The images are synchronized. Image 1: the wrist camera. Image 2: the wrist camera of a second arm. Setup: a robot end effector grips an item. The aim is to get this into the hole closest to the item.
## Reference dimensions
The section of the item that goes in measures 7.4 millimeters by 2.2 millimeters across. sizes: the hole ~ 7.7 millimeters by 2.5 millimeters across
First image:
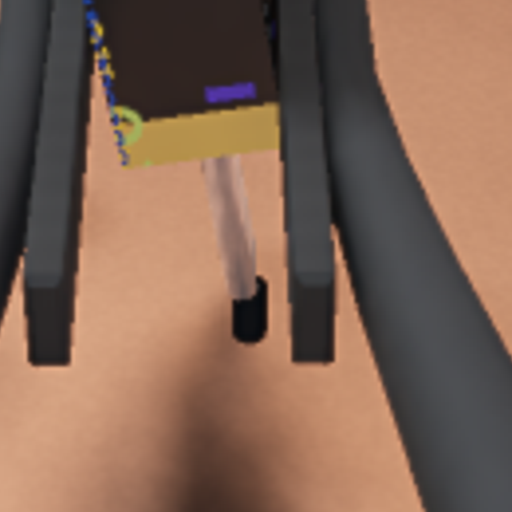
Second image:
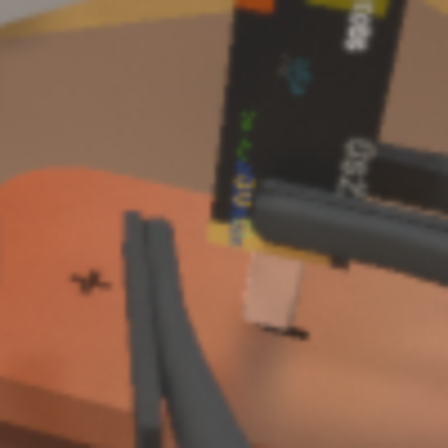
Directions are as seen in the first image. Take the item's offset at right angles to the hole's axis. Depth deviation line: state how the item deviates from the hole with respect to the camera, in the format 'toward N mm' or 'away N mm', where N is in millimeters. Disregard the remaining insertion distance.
away 2.6 mm
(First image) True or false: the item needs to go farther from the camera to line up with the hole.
False
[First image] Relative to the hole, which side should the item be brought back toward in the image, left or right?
Right
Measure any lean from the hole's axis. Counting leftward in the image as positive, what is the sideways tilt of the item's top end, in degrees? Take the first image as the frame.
9°
